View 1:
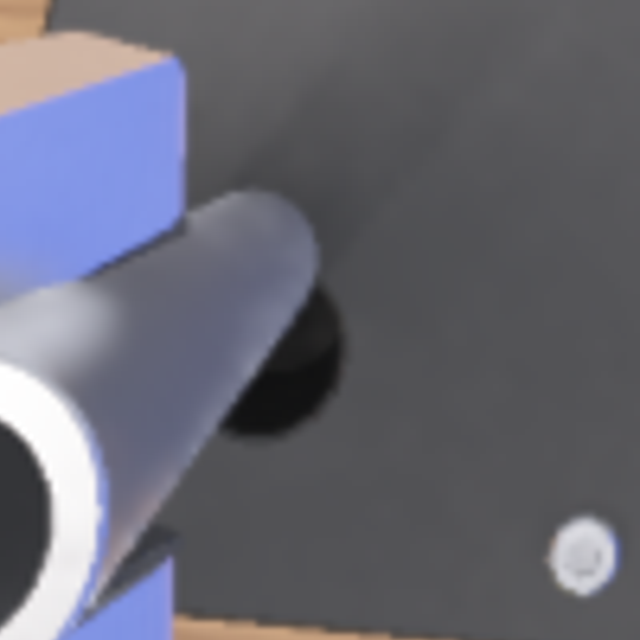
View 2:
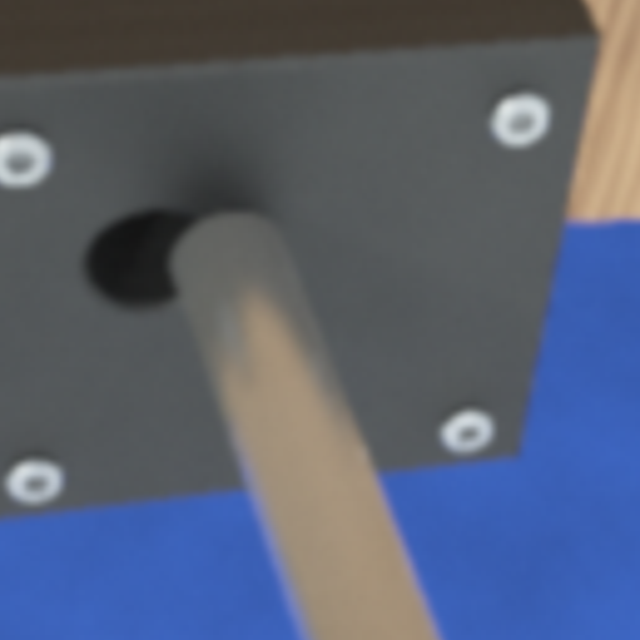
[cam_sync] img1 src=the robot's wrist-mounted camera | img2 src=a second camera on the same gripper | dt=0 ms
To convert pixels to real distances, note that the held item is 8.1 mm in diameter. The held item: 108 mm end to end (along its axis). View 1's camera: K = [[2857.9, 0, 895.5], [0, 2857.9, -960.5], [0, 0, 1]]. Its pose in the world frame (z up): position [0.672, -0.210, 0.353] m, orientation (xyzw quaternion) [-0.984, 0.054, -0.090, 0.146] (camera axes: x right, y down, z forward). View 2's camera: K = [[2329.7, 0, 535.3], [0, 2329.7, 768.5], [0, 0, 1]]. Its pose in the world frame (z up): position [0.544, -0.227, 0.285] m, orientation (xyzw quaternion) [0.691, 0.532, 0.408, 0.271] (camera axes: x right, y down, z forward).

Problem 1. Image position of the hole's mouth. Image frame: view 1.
(264, 353)
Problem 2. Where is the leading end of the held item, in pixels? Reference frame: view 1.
(247, 263)
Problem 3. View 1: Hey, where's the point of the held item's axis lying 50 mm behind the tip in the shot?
(166, 332)
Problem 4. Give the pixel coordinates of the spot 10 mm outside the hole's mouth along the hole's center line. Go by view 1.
(256, 377)
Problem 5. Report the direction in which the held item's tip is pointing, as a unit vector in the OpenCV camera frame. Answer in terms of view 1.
[-0.14, 0.34, 0.93]
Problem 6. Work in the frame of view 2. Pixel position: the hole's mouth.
(151, 262)
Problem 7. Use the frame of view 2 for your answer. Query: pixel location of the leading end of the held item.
(228, 258)
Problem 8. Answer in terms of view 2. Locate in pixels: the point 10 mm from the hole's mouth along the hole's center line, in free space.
(179, 365)
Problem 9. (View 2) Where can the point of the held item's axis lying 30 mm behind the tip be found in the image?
(347, 579)
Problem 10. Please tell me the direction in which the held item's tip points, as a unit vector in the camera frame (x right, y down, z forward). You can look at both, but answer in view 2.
[-0.32, -0.79, 0.53]
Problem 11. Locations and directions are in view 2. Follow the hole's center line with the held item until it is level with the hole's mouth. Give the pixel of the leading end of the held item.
(221, 236)
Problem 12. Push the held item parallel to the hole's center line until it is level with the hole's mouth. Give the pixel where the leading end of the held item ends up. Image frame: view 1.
(248, 259)
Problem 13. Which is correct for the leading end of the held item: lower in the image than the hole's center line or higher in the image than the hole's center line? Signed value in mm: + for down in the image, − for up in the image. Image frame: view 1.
-5.1
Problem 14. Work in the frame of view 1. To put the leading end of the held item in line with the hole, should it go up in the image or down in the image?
down
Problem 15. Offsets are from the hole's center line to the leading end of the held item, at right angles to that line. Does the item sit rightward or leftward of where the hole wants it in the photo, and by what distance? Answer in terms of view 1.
Leftward, 1.2 mm
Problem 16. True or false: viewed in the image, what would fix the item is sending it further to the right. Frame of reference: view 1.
True
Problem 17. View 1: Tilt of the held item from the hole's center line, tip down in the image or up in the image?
down
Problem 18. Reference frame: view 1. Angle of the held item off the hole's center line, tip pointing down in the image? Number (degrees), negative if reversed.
3
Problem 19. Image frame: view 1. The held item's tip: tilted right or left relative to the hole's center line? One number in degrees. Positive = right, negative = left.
1
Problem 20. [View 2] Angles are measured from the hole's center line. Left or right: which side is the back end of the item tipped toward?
Right
